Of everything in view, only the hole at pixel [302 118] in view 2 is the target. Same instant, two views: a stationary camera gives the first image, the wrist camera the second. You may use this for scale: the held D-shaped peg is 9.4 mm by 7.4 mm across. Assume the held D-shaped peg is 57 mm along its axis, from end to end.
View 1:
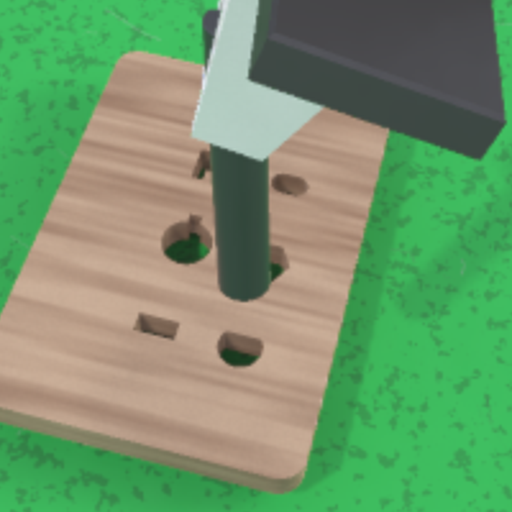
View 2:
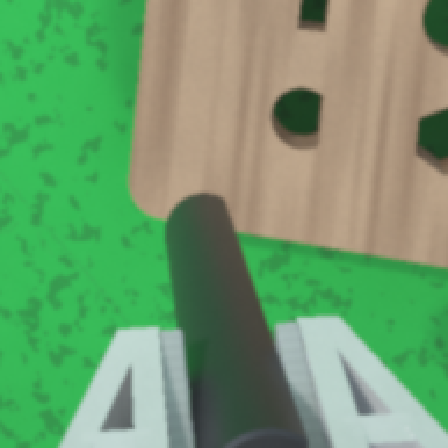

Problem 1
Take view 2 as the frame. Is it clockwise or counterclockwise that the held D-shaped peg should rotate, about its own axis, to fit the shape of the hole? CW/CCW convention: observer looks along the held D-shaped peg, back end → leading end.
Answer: Clockwise

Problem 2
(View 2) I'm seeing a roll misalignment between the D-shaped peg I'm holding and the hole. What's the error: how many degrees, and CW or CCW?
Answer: 10° CCW

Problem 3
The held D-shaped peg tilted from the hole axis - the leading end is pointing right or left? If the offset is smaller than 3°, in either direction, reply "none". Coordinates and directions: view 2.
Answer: Left

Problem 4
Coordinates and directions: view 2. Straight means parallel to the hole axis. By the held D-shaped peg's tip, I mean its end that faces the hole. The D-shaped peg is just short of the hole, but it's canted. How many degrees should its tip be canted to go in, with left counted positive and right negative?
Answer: -9°

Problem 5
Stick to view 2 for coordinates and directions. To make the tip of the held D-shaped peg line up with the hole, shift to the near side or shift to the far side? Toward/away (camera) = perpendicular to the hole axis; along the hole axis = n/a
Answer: Near side

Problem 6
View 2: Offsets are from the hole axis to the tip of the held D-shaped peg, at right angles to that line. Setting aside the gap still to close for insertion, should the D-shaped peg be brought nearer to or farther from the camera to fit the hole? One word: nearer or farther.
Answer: nearer

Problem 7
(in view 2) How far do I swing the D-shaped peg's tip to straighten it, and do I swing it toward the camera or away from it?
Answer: 6°, toward the camera

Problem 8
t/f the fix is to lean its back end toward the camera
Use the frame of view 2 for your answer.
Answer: false

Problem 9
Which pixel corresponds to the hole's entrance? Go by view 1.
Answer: (240, 346)

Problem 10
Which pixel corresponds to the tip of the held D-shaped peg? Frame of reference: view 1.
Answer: (244, 282)

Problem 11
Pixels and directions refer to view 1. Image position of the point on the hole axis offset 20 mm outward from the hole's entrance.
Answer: (242, 296)

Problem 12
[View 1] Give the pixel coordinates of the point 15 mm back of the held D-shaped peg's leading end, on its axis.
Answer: (241, 222)

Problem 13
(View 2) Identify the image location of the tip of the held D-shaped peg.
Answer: (203, 232)

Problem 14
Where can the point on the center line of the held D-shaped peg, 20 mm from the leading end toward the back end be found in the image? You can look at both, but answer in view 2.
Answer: (219, 295)

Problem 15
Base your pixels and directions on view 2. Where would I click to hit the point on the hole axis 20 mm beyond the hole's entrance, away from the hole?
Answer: (301, 160)

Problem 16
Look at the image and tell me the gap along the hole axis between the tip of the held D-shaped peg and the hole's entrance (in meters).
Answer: 0.0435

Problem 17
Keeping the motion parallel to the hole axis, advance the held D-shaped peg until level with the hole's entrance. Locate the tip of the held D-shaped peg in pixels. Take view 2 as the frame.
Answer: (229, 124)

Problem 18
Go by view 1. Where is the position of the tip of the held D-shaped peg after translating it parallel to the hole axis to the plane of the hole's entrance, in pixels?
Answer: (238, 396)

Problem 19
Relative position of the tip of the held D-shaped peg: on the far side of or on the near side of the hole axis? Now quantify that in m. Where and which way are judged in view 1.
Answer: 0.0113 m to the near side
